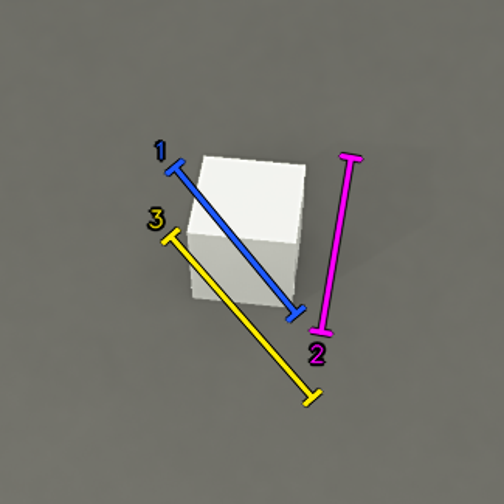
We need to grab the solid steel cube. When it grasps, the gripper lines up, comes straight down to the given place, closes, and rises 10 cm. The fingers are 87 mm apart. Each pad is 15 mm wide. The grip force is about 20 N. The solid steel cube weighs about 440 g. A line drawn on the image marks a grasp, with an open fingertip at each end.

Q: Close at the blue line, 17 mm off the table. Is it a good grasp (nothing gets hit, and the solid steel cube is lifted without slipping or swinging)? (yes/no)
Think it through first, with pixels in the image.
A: Open fingertips: [174, 167] and [296, 313]
Way in: clear.
The fingers overlap it by 21 mm from their tips.
Width at the pads: 51 mm
Once gripped, the pads press on it about 10° from head-on.
Weight: about 440 g
Center of mass: [248, 232], 5 mm horizontally from the middle of where it's gripped
The pads can hold that.
Answer: yes
